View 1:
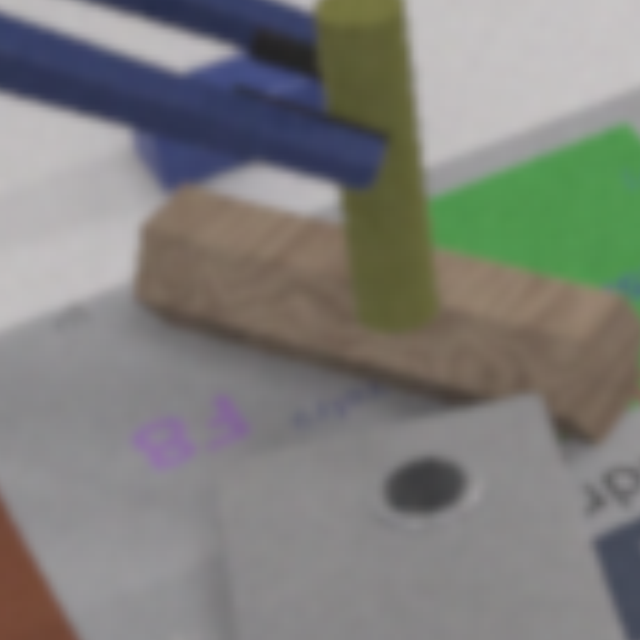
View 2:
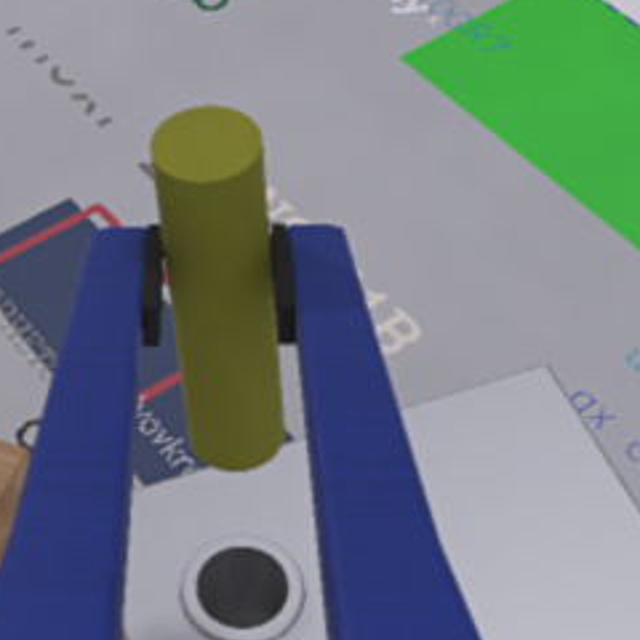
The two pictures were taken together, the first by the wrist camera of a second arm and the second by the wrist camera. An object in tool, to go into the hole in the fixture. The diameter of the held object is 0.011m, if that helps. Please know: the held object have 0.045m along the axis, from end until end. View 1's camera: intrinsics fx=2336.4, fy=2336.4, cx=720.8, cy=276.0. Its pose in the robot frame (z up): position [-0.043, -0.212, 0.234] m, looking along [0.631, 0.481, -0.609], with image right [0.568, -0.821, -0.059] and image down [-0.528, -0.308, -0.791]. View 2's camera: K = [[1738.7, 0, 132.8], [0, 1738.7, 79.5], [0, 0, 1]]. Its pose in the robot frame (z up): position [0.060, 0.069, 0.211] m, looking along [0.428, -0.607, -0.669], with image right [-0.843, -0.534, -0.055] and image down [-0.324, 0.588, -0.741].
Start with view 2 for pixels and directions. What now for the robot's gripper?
Tilt the object's back end 3° to the right, pivoting on its leading end. Shift the object 0.7 mm nearer to the camera. Then guide it straight in.
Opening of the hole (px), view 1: [424, 486]
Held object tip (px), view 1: [397, 309]
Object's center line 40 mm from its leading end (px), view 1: [363, 37]
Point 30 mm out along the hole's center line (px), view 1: [392, 315]
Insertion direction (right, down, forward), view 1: [0.06, 0.79, 0.61]
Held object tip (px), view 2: [236, 432]
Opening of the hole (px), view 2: [242, 586]
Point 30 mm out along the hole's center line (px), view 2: [238, 442]
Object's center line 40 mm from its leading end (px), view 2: [209, 176]
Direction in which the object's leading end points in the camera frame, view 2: [0.10, 0.76, 0.64]
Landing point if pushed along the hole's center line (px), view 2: [240, 582]
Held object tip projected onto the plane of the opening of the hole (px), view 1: [429, 485]
